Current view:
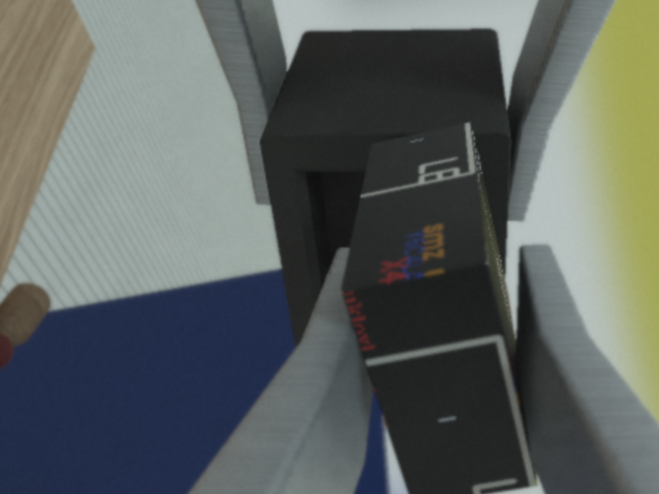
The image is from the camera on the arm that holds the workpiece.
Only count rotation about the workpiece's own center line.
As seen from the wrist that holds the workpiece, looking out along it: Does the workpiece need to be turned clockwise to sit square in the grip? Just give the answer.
Yes
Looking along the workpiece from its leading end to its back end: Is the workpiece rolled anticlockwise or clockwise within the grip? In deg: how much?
Clockwise, 11.8°
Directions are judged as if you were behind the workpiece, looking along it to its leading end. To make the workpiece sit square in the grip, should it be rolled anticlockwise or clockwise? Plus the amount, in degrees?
Clockwise, 11.8°
